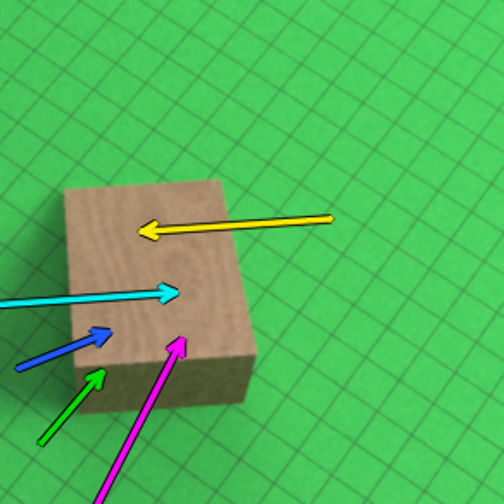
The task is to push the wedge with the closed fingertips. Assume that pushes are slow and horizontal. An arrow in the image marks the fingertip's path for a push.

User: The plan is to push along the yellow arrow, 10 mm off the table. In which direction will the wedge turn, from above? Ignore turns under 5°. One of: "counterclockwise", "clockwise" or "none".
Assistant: counterclockwise

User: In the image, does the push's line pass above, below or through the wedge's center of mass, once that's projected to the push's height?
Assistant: Above it

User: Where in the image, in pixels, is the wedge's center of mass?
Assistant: (155, 310)

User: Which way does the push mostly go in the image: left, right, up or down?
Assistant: left
